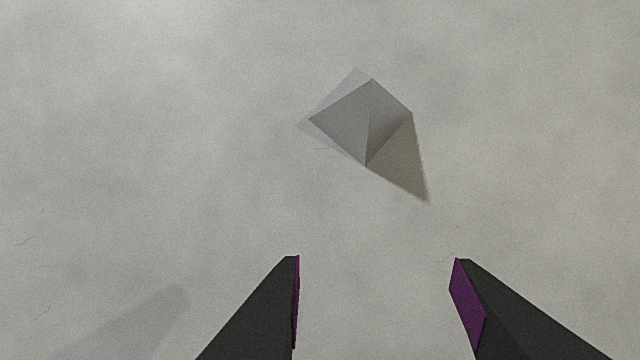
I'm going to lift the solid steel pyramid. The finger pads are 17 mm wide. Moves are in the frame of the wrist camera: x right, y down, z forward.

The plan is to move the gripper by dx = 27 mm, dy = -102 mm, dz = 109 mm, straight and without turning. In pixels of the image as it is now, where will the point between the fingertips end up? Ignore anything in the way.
(391, 90)

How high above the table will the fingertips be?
13 mm

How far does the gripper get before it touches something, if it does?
About 122 mm

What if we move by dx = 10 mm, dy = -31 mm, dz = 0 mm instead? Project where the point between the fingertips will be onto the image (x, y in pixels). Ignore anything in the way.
(398, 199)

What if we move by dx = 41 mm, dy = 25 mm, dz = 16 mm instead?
(457, 318)

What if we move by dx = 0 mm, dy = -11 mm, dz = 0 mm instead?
(375, 245)

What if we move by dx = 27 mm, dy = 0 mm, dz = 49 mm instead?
(411, 250)

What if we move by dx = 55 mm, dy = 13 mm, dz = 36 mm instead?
(472, 281)

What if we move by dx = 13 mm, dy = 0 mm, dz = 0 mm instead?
(406, 272)

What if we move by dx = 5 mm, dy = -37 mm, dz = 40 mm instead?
(373, 183)

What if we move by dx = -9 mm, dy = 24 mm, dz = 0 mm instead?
(354, 329)
